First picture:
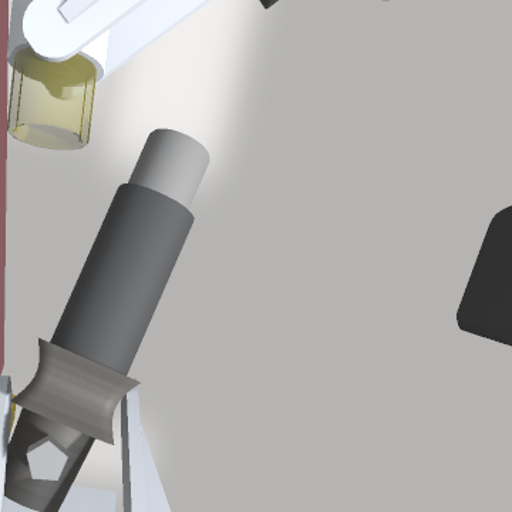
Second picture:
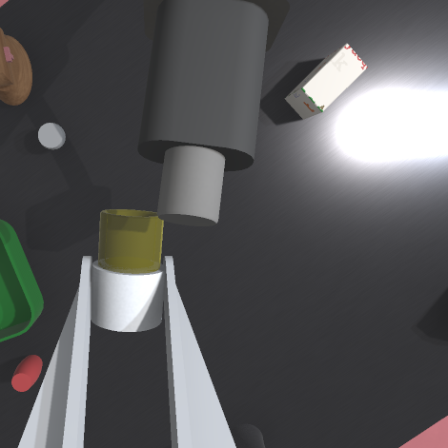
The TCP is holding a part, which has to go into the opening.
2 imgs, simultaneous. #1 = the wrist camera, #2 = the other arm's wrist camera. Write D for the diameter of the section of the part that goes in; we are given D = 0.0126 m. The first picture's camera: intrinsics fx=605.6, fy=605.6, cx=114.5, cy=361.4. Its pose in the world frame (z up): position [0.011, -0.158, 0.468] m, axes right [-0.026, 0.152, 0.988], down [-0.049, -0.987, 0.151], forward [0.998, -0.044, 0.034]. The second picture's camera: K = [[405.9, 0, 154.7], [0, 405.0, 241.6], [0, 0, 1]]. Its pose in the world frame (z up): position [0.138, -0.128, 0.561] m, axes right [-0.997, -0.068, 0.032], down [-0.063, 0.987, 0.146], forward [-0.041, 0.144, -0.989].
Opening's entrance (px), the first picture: (47, 137)
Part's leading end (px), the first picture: (180, 146)
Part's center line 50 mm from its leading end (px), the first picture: (74, 388)
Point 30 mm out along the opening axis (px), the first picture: (32, 281)
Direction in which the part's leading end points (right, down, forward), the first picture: [0.40, -0.92, 0.04]
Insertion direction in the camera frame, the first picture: [0.12, -0.99, -0.05]
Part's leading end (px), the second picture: (187, 220)
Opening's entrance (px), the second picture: (132, 212)
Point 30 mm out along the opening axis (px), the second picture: (139, 96)
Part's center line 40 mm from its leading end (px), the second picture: (209, 40)
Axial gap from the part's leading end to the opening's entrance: 2.2 mm
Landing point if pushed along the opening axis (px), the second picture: (186, 230)
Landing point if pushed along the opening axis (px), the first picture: (181, 135)
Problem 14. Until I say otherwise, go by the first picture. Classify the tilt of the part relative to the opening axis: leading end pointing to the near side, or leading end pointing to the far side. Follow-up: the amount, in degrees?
Far side, 4.1°
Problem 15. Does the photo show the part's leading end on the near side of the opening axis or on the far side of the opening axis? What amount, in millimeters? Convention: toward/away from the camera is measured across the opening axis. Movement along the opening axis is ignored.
Near side, 12.2 mm
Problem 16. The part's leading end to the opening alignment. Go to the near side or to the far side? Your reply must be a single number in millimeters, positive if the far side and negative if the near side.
12.2
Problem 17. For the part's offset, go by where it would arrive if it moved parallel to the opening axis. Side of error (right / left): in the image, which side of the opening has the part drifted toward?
Right
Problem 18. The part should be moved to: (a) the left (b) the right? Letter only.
a
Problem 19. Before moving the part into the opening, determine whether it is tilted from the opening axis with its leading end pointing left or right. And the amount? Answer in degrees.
Right, 17.1°
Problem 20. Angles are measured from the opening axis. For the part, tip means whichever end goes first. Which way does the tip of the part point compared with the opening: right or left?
Right
